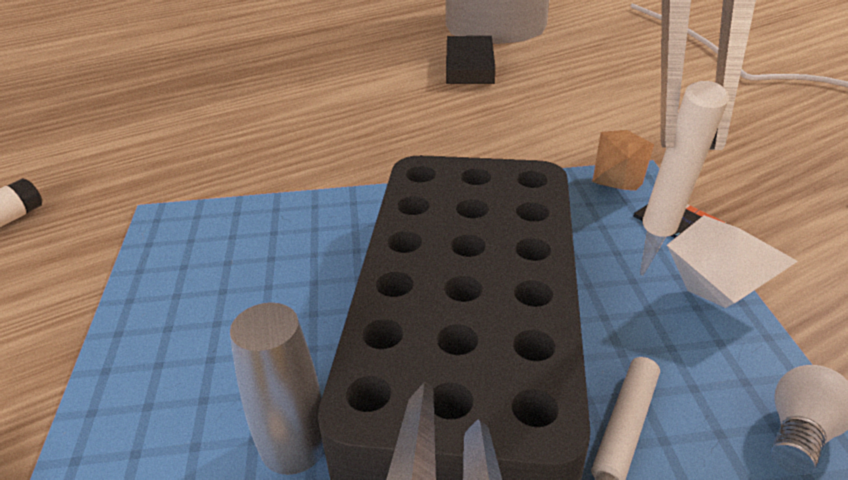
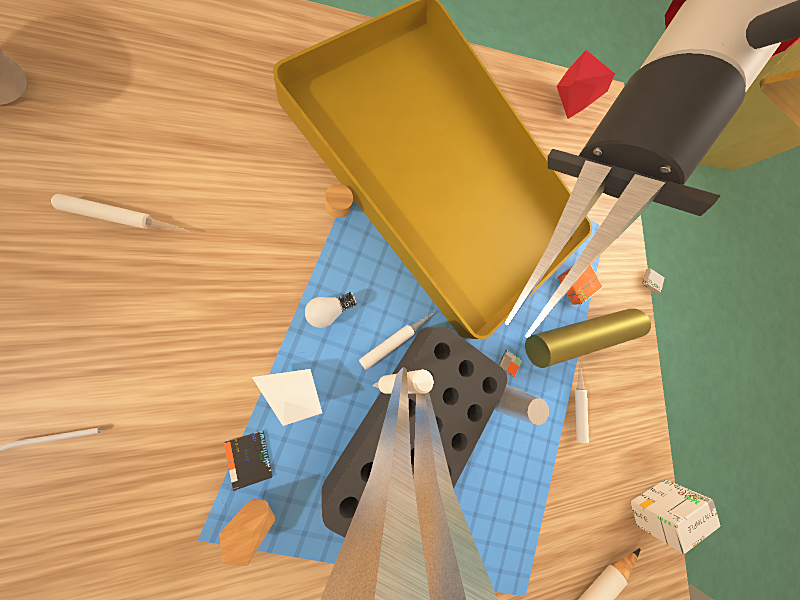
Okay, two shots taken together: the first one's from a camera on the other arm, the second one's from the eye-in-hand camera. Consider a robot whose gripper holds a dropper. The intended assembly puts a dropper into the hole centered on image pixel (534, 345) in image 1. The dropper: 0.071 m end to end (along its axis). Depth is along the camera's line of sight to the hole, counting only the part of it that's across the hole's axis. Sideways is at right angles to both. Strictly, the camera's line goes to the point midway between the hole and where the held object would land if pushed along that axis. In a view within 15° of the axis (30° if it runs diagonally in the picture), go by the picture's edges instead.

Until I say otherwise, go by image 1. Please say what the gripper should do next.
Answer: Swing the dropper's tail end 2.9 degrees left and 12.2 degrees away from the camera, pivoting on its tip. Move the dropper 28 mm left and 29 mm towards the camera. Then guide it straight in.
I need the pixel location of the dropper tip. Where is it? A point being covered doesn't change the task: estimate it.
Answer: [641, 274]
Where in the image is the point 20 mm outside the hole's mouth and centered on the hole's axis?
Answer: [539, 297]
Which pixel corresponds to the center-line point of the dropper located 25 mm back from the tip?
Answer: [660, 222]
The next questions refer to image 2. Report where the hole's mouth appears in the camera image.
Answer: [425, 379]
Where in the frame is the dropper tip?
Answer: [373, 385]
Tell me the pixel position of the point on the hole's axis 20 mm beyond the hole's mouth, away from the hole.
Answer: [436, 383]
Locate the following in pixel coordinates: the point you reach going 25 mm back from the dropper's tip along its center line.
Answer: [386, 384]
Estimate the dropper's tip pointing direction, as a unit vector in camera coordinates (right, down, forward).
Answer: [-0.38, 0.28, 0.88]
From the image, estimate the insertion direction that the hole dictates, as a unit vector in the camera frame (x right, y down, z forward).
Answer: [-0.28, 0.10, 0.96]
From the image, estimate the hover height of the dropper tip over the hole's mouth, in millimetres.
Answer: 12
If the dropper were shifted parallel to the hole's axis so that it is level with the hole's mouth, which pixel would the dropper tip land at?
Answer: [370, 382]
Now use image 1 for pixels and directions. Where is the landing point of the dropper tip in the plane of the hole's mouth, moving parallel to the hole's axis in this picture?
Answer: [635, 301]
